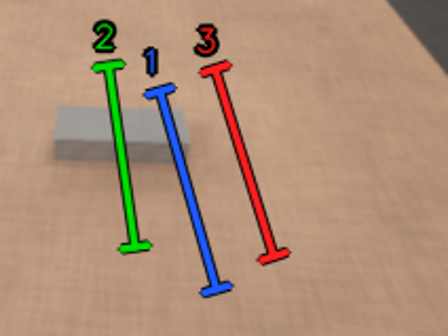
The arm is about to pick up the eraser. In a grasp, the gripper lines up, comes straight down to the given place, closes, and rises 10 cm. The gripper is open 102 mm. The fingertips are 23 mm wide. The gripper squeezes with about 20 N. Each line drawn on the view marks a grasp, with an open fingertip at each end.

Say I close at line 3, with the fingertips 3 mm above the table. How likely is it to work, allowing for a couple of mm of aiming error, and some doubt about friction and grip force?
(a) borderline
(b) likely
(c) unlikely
c
